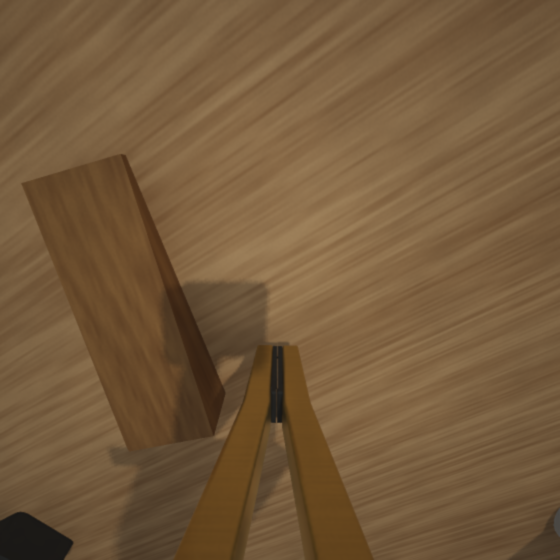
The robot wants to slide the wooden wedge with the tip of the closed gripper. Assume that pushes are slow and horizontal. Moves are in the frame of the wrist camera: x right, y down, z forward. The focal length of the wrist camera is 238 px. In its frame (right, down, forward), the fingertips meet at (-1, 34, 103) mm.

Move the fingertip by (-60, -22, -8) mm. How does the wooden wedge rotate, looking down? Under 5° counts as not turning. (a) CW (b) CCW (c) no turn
b

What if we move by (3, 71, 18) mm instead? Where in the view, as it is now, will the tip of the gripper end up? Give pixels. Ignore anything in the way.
(284, 485)

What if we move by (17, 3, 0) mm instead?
(317, 364)
